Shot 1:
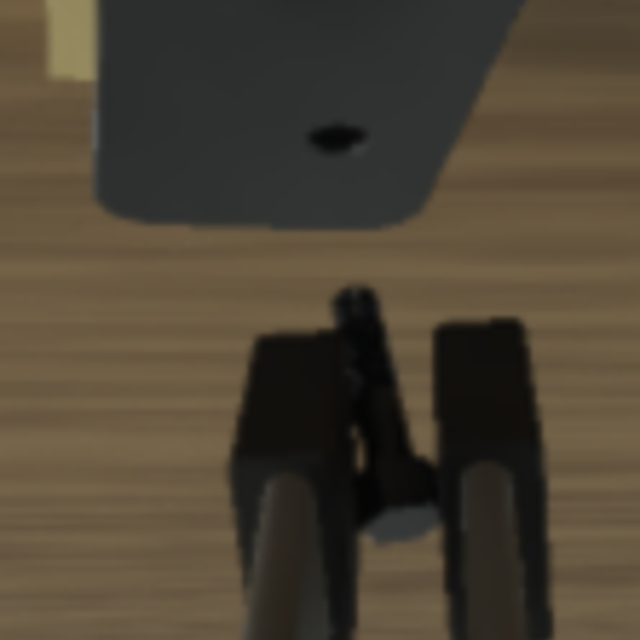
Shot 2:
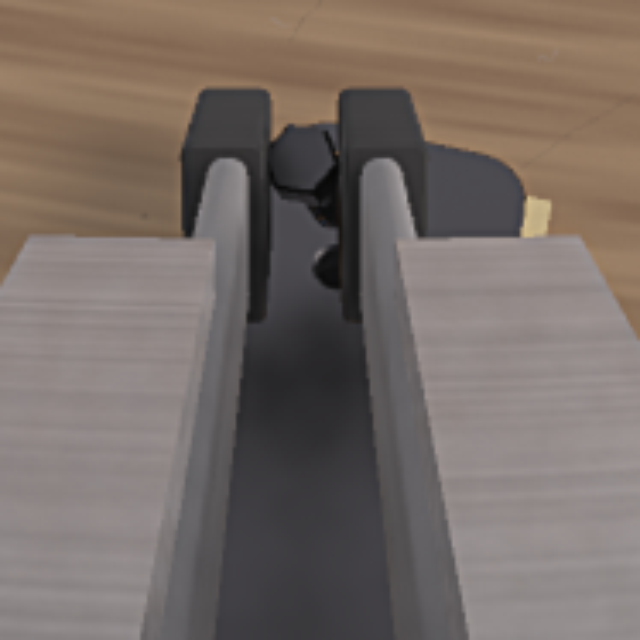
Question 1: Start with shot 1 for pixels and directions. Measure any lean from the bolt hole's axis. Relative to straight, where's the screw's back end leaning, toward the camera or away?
It's leaning toward the camera.
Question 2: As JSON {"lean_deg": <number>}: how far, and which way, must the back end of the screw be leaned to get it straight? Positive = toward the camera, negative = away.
{"lean_deg": -12}
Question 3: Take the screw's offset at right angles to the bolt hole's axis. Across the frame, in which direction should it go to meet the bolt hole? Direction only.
left
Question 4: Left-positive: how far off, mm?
-1 mm
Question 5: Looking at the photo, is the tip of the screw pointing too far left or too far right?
It's pointing too far left.
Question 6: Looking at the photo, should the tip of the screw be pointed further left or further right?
It should be pointed further right.
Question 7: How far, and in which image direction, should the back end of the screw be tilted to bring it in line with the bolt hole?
9° to the left
